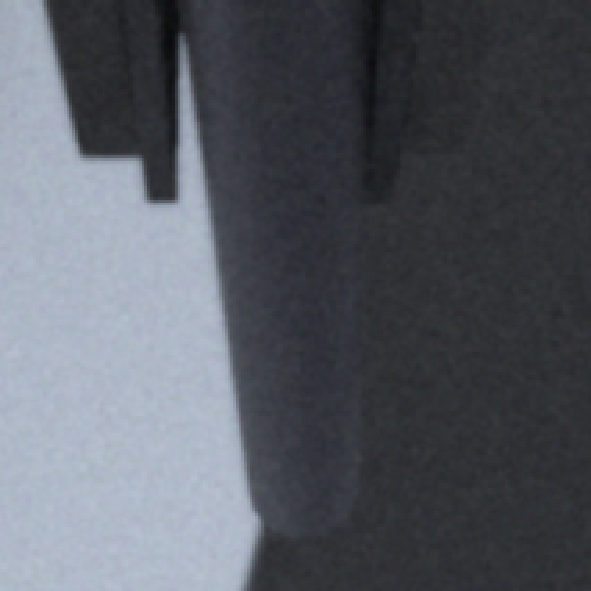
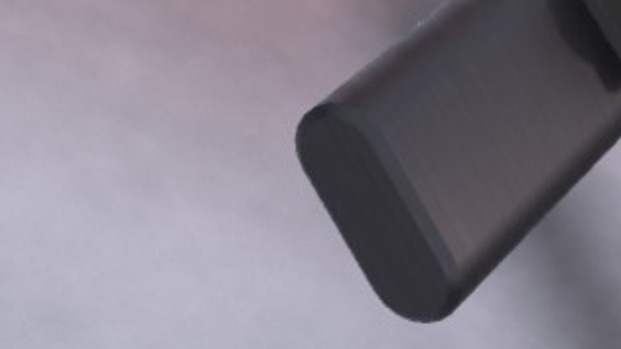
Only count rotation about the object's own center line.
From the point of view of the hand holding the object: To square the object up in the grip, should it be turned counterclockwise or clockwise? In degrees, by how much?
clockwise, 4.7 degrees
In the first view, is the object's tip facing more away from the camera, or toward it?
away
